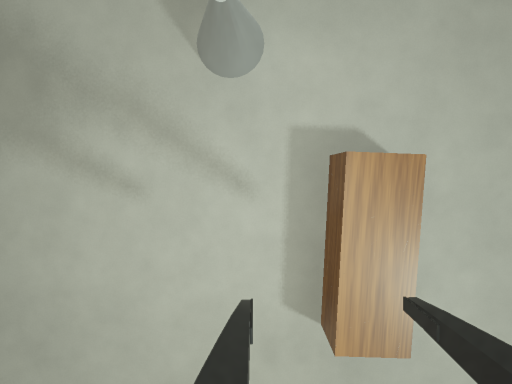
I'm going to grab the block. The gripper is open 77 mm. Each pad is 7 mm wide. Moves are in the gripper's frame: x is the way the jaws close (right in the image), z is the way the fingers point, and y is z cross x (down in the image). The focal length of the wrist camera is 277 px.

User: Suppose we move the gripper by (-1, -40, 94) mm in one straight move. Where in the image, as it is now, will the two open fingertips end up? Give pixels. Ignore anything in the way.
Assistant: (252, 205) and (343, 204)

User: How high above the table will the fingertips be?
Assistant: 5 mm

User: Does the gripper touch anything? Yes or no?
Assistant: Yes

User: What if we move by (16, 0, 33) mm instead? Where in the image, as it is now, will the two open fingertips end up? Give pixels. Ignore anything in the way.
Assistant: (278, 280) and (400, 278)
